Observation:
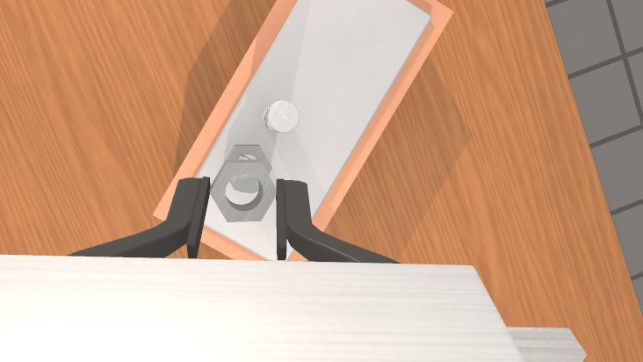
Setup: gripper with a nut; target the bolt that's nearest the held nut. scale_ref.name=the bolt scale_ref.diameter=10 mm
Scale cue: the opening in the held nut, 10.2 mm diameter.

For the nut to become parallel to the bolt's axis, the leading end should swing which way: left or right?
right
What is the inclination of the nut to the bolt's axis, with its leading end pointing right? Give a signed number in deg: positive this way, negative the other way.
-6
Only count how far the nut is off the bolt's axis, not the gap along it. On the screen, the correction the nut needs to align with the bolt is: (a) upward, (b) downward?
(a) upward
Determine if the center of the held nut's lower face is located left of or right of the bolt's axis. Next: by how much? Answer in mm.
left, 1.8 mm
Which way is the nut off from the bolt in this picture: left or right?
left
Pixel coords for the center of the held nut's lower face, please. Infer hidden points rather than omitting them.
(241, 187)
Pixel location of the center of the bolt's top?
(247, 178)
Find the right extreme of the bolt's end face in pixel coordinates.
(263, 178)
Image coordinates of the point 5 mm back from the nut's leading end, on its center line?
(243, 190)
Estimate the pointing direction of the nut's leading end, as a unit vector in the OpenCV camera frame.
[-0.16, -0.08, 0.98]
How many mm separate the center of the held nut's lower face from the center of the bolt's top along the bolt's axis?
Unclear from nearly end-on: probably 0 to 14 mm. A look from the side would settle it.
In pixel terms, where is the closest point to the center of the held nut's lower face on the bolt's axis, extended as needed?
(247, 180)
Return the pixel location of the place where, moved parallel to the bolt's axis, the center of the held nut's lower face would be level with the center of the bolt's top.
(241, 185)
